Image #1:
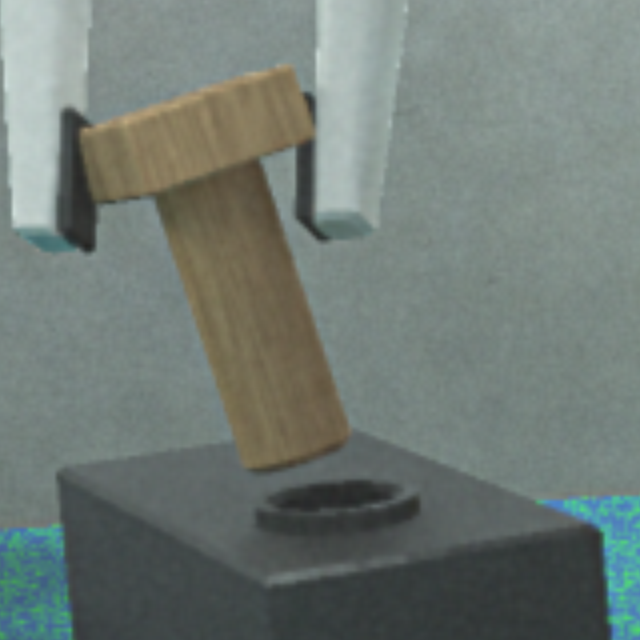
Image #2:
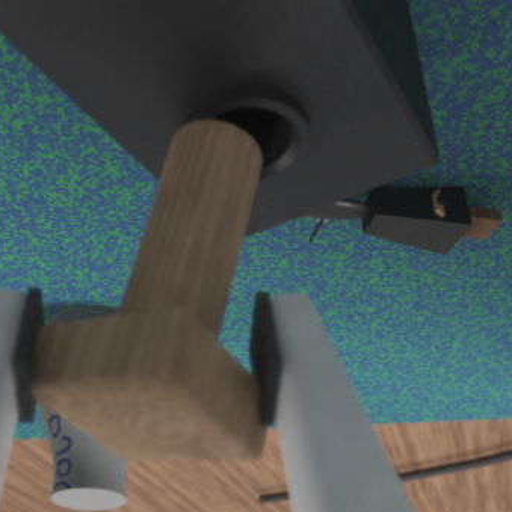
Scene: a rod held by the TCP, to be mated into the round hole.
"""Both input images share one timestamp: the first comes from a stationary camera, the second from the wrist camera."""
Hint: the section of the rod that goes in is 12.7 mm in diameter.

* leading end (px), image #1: [300, 459]
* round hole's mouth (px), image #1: [334, 495]
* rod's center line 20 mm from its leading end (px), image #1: [243, 289]
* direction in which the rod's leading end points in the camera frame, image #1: [0.32, 0.95, -0.01]
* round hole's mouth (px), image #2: [245, 146]
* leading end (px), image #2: [217, 148]
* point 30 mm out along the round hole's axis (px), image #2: [256, 328]
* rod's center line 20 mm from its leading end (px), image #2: [184, 266]
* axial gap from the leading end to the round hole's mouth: 3.5 mm
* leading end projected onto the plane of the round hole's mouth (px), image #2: [217, 129]
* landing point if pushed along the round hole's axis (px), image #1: [303, 490]

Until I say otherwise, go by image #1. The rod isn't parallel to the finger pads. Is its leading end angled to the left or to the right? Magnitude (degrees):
right, 14 deg

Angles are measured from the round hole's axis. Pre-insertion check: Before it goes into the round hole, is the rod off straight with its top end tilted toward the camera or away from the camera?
Its top end is tilted 4° away from the camera.

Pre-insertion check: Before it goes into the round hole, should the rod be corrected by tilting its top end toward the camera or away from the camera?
Its top end should be tilted 4° toward the camera.

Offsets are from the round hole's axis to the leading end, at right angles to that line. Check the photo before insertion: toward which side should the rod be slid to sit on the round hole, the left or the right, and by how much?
The right, 3.3 mm

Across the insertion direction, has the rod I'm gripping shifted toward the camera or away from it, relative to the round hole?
It has shifted away from the camera.

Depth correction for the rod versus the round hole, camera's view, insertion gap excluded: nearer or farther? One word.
nearer

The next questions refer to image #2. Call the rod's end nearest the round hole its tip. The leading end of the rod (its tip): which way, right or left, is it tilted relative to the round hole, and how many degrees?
Right, 14°

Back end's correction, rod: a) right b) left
a
